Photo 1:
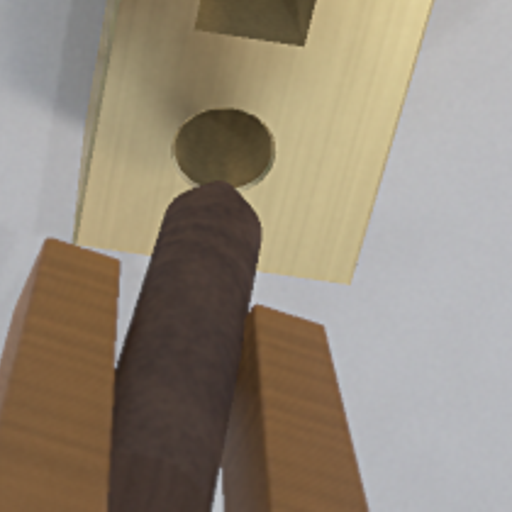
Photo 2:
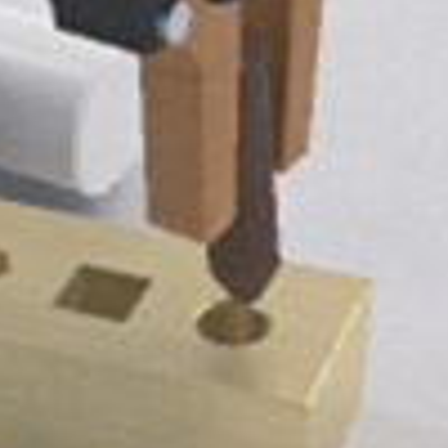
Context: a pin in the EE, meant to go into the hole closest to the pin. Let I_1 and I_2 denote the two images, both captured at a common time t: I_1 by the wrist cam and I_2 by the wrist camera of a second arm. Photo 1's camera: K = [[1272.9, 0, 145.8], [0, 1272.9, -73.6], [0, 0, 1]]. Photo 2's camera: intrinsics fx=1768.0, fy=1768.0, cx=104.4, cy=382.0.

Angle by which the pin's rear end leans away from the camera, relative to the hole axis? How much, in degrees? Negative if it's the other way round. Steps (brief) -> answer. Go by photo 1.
If it were straight, the pin would be seen about 37° from end-on
It's seen about 33° from end-on
Its rear end leans 37 - 33 = 4° toward the camera, so its tip points away from the camera
Answer: -4

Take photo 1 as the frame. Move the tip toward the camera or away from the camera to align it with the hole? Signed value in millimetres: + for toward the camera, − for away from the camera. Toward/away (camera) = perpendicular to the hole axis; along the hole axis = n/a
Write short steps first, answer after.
Photo 1: tip at (220, 197), hole at (223, 151)
Photo 2: tip at (247, 294), hole at (232, 322)
Let g be the gap along the axis, d the offset away from photo 1's camera, and s the offset to the right in photo 1
s ≈ -0.6 mm
In photo 1 it looks 4.9 mm out along the axis: 0.57 g + 0.82 d = 4.9
In photo 2 it looks 4.1 mm out along the axis: 0.8 g - 0.04 d + 0.6 s = 4.1
Solving: g = 5.7 mm, d = 2.0 mm
Answer: 2.0

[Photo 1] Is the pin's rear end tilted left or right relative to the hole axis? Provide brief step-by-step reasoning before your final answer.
Tip at (220, 197)
30 mm back along its center line: (173, 384)
If it were straight, that would be at (232, 408)
The difference has a component of 57.4 px left
At about 11.57 px/mm, that's 57.4 / 11.57 = 5.0 mm
Its rear end leans asin(5.0 / 30) = 10° that way, so its tip points right
Answer: left

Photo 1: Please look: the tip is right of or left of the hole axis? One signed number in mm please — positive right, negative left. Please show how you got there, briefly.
Tip at (220, 197), hole at (223, 151)
Gap along the axis ≈ 5.7 mm
Pushed straight in, it lands at (218, 166)
Its miss has a component of 5.8 px left
Scale that way ≈ 8.96 px/mm
Offset = 5.8 / 8.96 = 0.6 mm
Answer: -0.6
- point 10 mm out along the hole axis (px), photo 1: (226, 207)
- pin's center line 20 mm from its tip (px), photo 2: (237, 189)
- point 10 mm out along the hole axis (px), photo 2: (234, 266)
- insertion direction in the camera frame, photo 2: [0.02, 0.78, 0.62]
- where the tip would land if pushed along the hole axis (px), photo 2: (246, 325)

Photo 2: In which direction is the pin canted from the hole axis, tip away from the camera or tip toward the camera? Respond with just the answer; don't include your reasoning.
away
